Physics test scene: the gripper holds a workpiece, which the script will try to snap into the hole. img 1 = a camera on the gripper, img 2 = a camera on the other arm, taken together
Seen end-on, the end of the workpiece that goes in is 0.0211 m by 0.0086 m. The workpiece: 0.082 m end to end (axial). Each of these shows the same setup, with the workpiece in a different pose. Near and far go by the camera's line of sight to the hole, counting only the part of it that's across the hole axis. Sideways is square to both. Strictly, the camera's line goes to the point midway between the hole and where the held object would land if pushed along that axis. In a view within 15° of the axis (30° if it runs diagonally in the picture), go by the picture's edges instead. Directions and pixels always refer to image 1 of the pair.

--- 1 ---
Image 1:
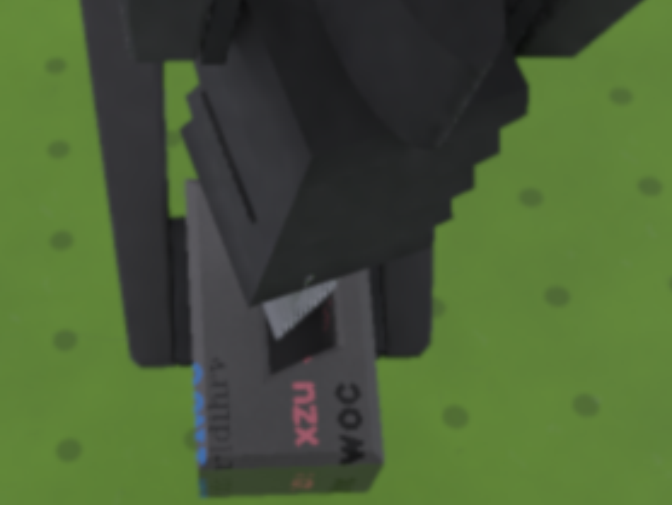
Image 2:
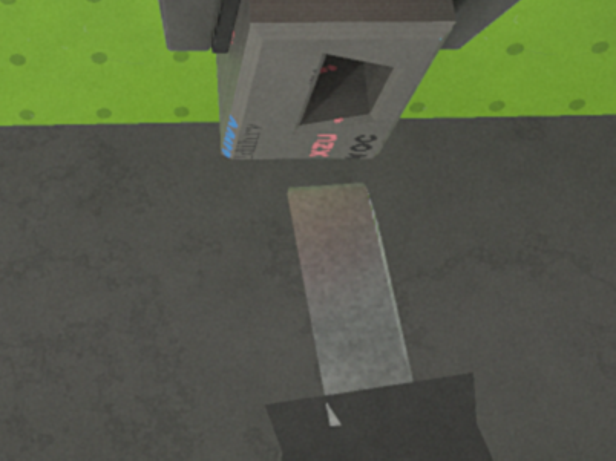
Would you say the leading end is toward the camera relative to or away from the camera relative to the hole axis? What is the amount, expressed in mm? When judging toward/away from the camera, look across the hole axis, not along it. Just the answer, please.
0.3 mm away
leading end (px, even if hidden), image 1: (277, 250)
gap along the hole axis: 15.2 mm

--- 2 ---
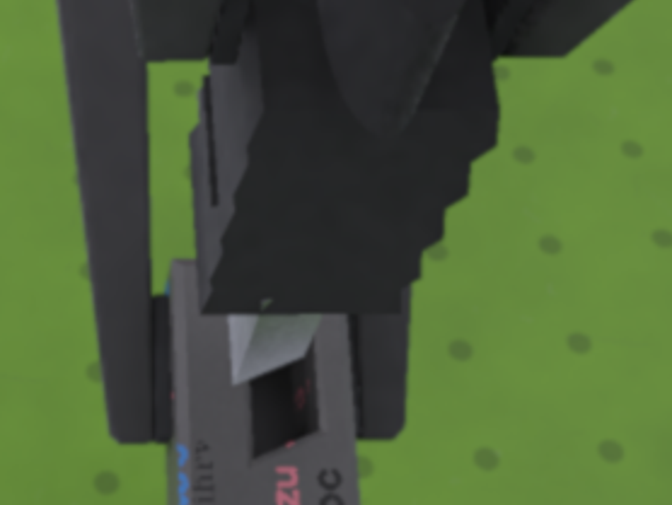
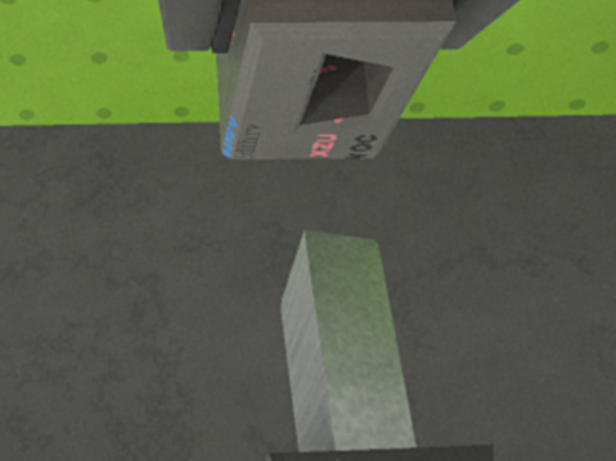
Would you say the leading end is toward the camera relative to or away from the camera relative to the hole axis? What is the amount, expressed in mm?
0.4 mm away
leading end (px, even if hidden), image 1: (262, 303)
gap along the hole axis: 23.2 mm

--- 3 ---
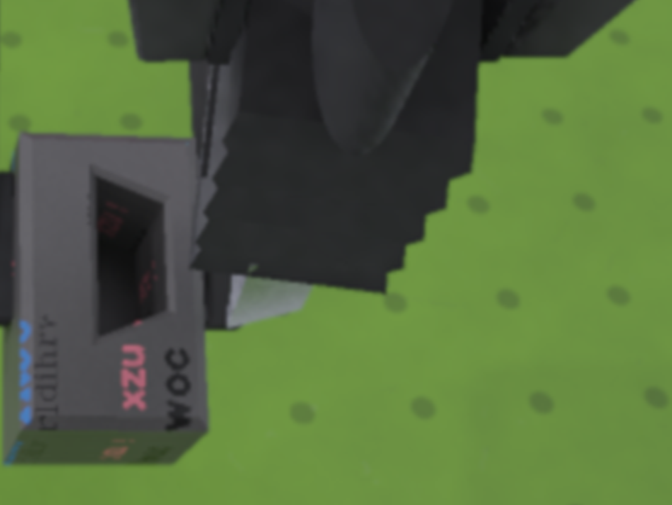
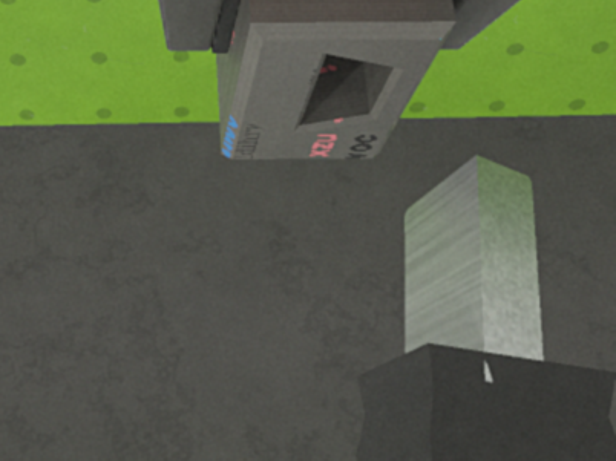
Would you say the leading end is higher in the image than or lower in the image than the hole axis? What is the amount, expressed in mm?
2.6 mm lower
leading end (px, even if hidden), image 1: (269, 251)
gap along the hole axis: 11.6 mm
